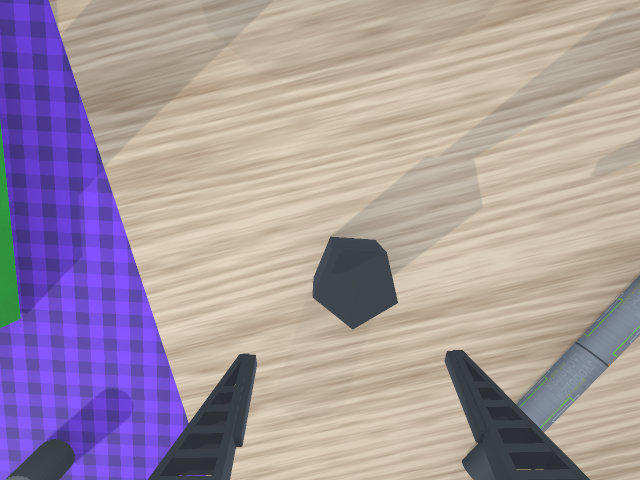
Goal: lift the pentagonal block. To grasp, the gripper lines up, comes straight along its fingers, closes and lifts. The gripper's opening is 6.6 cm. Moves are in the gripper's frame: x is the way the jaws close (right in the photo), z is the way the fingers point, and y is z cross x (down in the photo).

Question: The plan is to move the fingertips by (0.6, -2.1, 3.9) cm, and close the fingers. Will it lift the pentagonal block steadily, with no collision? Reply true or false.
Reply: true

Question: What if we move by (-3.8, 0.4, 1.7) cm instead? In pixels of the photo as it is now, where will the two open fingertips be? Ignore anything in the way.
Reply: (166, 335) and (333, 332)

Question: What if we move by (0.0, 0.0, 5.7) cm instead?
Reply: (273, 268) and (409, 265)

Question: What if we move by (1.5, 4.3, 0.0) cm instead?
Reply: (303, 432) and (465, 430)

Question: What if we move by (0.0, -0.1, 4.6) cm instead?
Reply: (271, 278) and (415, 275)

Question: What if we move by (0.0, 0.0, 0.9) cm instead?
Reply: (260, 340) and (437, 337)

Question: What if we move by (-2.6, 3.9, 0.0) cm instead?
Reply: (201, 428) and (365, 426)

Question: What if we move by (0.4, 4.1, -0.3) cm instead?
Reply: (275, 438) and (441, 436)
